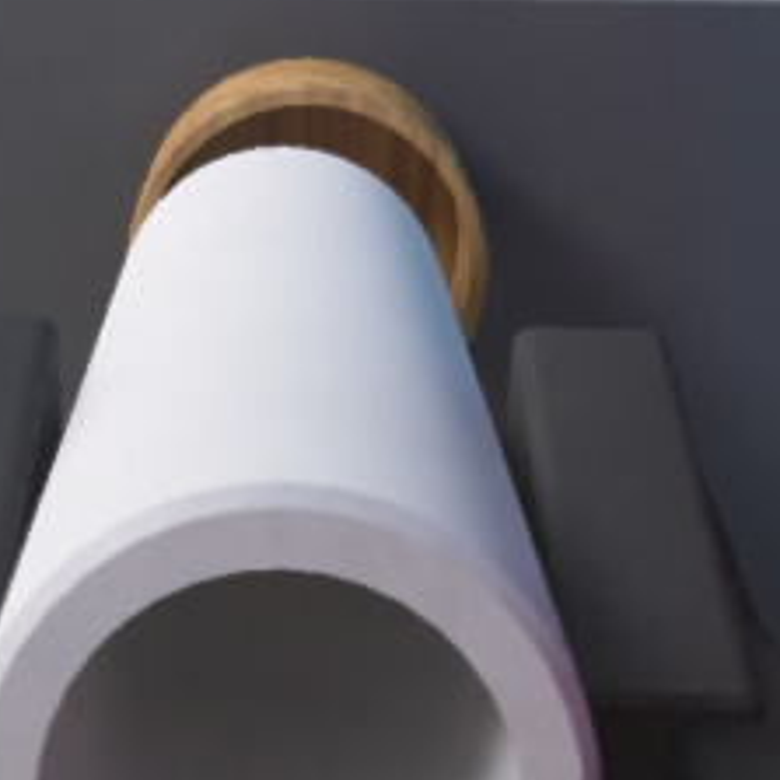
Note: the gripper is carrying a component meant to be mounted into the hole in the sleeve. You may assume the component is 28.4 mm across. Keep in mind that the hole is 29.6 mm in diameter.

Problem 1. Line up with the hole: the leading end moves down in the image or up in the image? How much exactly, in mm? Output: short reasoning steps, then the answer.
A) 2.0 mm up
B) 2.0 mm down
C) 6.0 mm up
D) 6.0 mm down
Leading end at [282, 309], hole at [307, 265]
Gap along the axis ≈ 8.4 mm
Pushed straight in, it lands at [282, 286]
Its miss has a component of 21.7 px down in the image
Scale that way ≈ 10.89 px/mm
Offset = 21.7 / 10.89 = 2.0 mm
=> A
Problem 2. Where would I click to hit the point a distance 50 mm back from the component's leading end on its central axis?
[280, 501]
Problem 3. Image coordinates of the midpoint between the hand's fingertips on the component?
[282, 453]
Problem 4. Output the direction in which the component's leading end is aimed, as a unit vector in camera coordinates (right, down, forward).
[0.01, -0.02, 1.00]
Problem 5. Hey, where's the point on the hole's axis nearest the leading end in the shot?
[308, 286]
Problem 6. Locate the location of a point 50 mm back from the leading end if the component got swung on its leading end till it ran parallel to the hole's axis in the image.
[276, 501]
